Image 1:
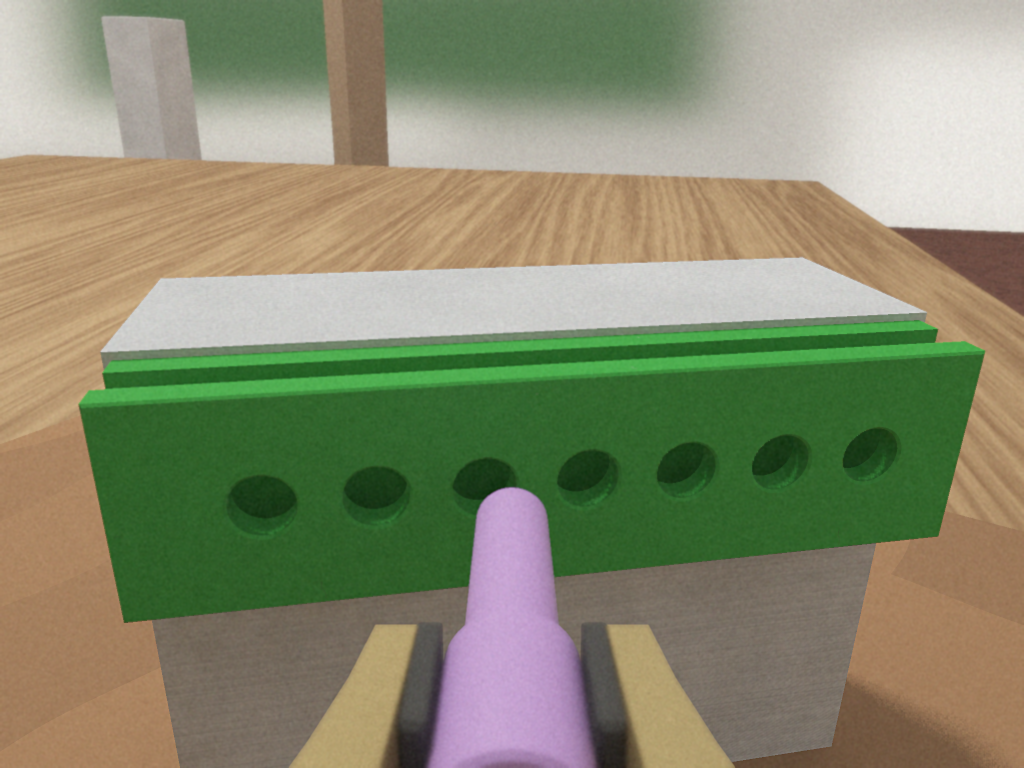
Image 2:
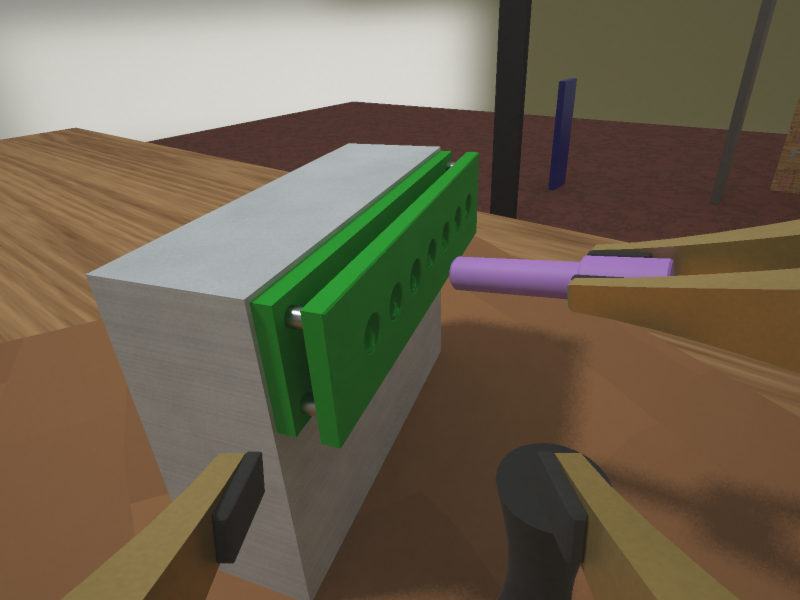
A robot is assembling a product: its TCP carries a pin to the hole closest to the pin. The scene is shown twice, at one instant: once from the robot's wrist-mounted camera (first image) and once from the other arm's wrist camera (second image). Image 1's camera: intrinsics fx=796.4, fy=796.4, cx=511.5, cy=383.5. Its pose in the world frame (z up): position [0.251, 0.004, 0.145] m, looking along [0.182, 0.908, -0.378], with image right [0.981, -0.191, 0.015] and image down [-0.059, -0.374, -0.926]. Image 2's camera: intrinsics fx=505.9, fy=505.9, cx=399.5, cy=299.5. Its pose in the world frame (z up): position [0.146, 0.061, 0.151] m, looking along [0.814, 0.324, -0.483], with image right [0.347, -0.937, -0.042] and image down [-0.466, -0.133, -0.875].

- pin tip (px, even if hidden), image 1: (512, 518)
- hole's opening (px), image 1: (485, 488)
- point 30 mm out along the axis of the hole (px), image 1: (528, 622)
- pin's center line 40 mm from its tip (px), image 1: (512, 710)
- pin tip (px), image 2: (455, 273)
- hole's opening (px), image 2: (416, 276)
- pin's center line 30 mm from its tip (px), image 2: (565, 280)
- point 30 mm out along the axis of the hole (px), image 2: (523, 289)
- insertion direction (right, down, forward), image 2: [-0.94, -0.13, 0.32]
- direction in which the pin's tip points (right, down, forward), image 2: [-0.84, -0.09, 0.54]
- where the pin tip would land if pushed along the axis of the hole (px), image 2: (418, 268)
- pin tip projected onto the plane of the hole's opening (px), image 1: (497, 478)

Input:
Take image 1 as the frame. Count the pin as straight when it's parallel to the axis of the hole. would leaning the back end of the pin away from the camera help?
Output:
yes

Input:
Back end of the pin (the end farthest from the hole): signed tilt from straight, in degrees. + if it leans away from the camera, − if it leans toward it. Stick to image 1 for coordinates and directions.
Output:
-12°

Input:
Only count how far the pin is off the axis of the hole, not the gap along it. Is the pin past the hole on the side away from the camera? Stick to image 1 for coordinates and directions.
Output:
No

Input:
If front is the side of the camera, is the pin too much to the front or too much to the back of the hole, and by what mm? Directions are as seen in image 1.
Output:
Too much to the front, 1.0 mm.

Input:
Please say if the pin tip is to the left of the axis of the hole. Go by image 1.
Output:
no

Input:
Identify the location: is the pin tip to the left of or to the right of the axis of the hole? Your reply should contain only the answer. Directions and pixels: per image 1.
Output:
right

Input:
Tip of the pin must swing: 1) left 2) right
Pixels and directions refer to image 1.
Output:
1

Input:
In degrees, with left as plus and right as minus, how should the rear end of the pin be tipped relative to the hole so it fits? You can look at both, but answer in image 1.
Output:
-8°

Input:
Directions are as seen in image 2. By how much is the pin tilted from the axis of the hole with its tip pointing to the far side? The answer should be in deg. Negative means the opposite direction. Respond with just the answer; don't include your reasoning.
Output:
14

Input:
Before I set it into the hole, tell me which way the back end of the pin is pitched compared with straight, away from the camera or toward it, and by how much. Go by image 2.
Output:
Toward the camera by 14°
